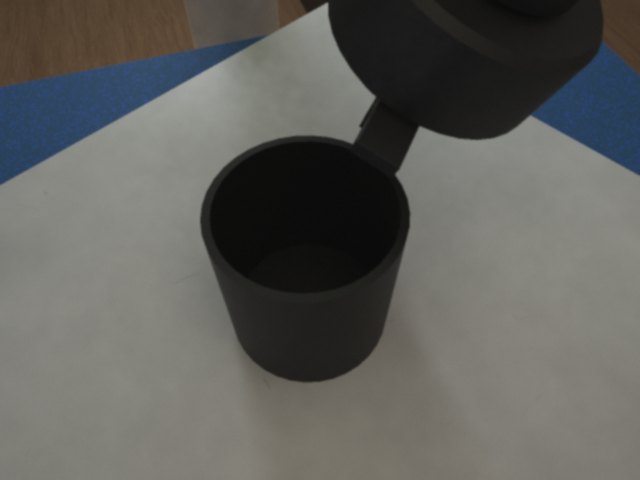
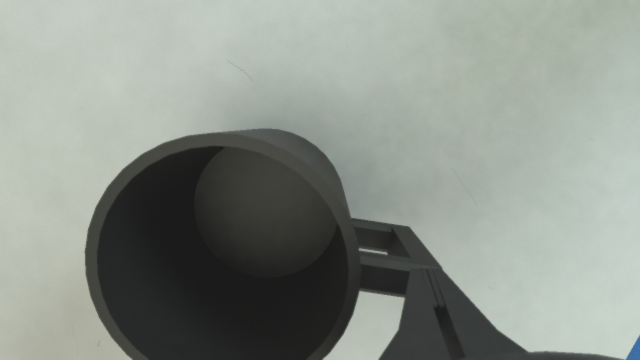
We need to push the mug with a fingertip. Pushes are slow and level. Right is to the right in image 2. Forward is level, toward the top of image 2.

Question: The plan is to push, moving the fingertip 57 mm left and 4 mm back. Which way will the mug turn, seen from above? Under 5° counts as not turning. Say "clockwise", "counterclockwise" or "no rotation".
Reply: clockwise

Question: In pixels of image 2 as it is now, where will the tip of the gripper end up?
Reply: [236, 294]

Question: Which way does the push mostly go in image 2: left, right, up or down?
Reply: left

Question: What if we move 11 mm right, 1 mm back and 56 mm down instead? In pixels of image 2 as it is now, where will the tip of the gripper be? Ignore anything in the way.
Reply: [415, 230]

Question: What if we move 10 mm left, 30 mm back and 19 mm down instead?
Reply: [379, 335]

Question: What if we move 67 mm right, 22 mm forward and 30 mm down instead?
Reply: [585, 193]
